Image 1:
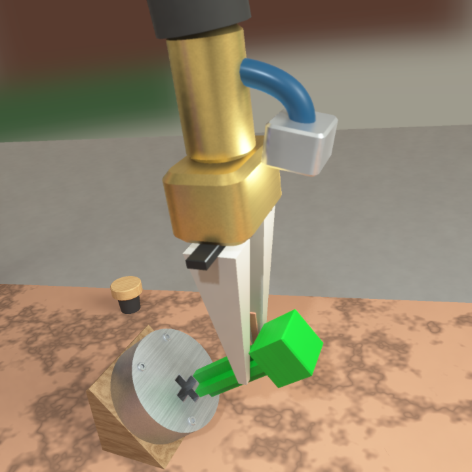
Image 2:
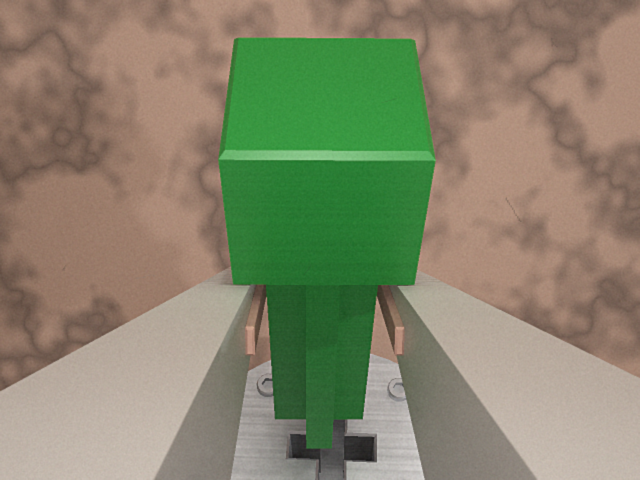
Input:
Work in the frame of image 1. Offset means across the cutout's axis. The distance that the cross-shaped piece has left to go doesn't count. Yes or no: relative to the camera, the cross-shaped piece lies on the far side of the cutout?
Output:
Yes

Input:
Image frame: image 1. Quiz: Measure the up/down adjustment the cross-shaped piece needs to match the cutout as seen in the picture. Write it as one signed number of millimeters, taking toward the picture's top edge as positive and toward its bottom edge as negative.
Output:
+3.3 mm

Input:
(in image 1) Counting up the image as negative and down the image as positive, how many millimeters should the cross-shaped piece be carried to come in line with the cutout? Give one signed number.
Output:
-3.3 mm

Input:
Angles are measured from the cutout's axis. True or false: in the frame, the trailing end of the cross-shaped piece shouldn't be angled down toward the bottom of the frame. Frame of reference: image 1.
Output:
True

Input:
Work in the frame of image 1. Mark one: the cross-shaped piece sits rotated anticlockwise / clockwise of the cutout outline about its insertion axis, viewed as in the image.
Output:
anticlockwise
